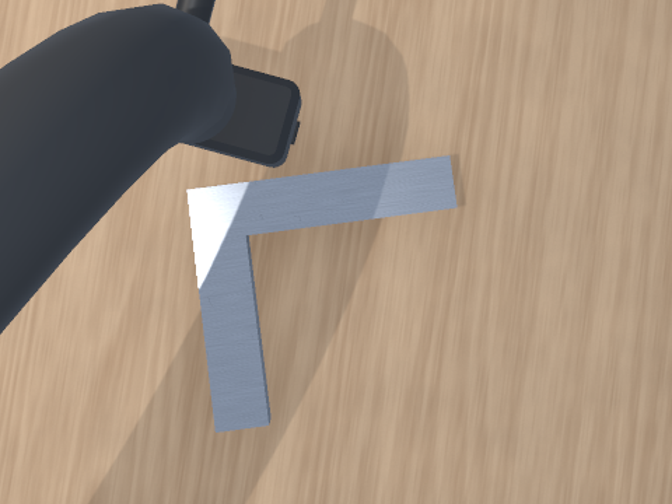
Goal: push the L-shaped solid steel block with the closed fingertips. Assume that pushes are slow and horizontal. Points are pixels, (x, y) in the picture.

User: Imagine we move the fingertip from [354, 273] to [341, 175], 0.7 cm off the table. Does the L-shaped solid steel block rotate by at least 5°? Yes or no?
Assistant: Yes
